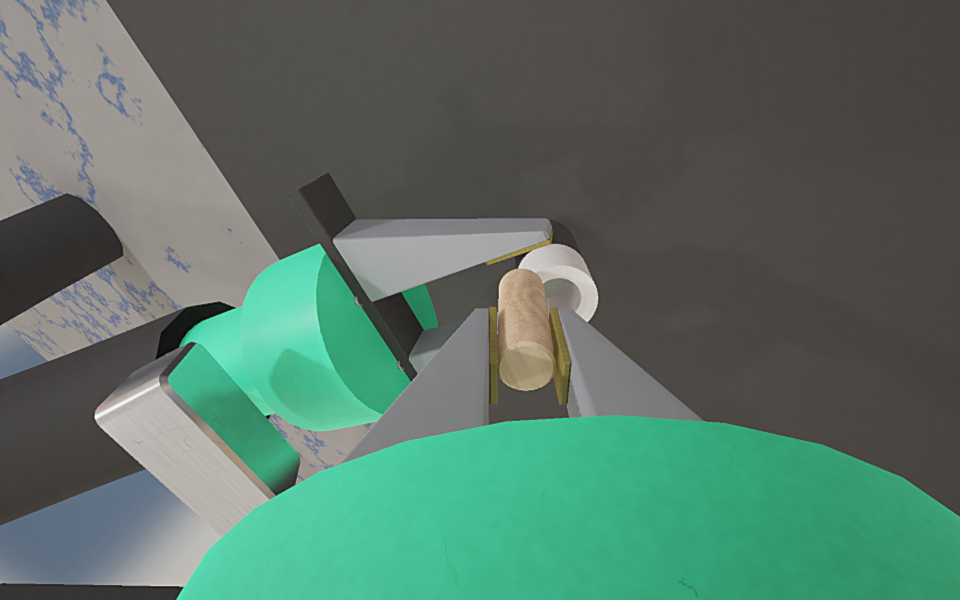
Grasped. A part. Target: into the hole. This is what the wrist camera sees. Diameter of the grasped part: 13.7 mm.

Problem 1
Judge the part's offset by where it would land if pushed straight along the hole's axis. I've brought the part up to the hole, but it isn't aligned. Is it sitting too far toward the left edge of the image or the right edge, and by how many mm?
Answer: The left edge, 10.6 mm
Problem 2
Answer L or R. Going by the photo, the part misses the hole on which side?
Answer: L
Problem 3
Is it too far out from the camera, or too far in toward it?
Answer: Too far in toward the camera, 8.5 mm.
